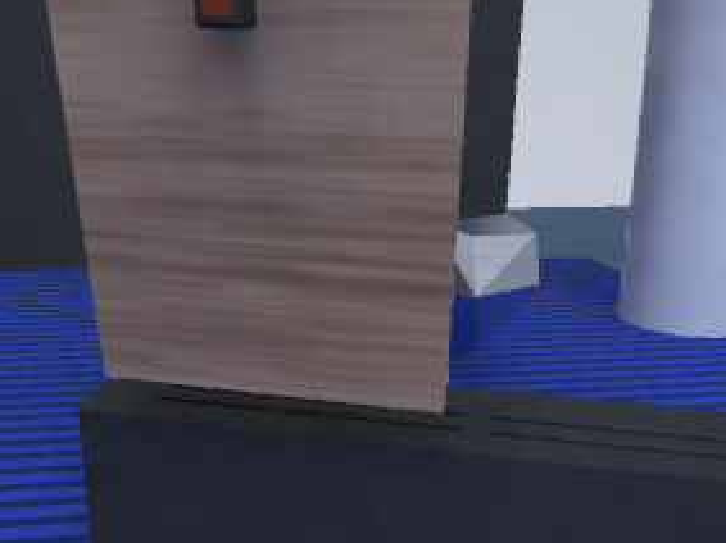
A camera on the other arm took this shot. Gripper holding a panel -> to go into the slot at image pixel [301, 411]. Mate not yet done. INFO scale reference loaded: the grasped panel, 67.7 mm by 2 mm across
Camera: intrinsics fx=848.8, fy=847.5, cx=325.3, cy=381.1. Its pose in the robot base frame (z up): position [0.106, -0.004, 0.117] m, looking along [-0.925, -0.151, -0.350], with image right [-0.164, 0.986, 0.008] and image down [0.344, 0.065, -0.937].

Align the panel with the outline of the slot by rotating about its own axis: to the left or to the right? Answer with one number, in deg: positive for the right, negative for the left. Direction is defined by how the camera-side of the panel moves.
-1

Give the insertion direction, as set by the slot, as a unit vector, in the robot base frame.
[0.00, 0.00, -1.00]

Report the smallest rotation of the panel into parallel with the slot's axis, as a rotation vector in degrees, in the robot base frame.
[0, -9, 0]

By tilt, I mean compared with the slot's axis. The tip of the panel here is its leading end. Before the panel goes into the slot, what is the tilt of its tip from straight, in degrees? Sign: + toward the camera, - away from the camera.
-8°

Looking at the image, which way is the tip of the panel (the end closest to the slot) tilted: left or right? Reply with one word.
right

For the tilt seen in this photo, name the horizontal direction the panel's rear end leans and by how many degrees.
Left, 2°

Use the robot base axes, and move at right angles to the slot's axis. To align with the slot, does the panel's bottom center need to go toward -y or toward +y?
+y

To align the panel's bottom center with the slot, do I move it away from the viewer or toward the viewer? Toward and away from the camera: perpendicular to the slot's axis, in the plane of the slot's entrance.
away

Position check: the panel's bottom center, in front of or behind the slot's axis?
in front

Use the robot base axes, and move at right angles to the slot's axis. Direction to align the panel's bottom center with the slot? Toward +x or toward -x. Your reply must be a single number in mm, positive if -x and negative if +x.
16.9
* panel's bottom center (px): (268, 392)
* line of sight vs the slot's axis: 67°
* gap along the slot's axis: 10.7 mm
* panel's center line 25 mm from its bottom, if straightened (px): (266, 264)
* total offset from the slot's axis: 17.2 mm
